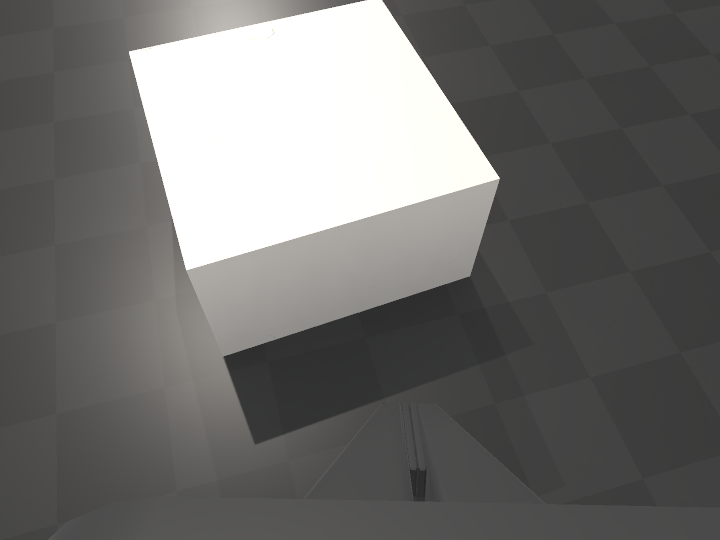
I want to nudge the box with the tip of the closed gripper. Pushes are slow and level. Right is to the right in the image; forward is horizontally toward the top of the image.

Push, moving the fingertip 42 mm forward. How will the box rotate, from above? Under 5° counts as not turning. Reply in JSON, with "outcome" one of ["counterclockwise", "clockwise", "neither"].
{"outcome": "counterclockwise"}
